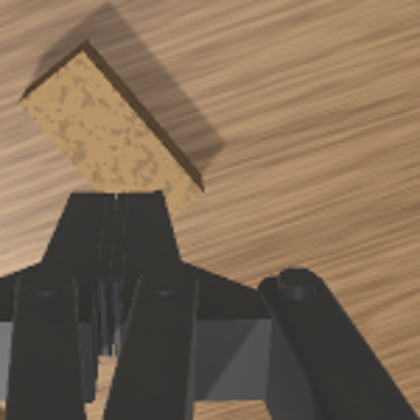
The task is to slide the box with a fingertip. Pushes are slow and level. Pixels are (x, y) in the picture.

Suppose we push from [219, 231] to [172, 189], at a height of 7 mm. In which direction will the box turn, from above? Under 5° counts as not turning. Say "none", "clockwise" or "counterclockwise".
none
